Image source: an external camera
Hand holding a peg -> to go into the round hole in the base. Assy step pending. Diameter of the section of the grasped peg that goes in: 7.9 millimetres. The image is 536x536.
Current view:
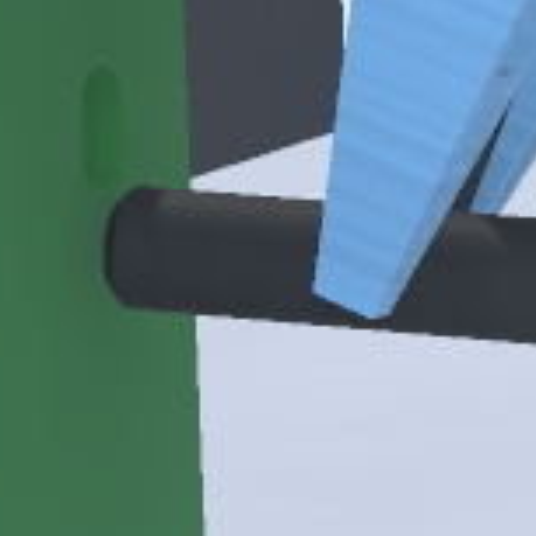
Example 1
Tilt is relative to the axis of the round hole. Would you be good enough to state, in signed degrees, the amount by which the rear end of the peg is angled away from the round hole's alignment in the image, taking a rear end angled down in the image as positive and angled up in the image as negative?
+4.6°
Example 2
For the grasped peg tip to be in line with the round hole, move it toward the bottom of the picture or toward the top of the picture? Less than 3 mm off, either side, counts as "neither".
Up
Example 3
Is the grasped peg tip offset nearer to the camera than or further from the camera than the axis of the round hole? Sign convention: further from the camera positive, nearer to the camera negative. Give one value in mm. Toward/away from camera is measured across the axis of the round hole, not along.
1
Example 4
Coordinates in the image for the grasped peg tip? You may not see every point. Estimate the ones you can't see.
(118, 245)
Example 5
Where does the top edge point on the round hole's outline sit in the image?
(102, 61)
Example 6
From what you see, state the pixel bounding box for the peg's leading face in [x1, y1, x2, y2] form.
[102, 200, 133, 291]
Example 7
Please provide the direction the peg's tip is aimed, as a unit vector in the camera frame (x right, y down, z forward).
[-0.96, -0.05, 0.27]
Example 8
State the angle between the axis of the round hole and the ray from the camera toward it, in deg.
70.6°
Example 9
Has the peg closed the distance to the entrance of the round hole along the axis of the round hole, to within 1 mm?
Yes
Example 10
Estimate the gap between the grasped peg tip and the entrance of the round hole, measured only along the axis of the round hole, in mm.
1 mm
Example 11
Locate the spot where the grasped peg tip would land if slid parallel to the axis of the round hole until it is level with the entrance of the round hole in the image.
(107, 245)
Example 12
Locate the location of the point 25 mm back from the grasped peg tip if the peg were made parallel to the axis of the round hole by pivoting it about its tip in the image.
(494, 245)
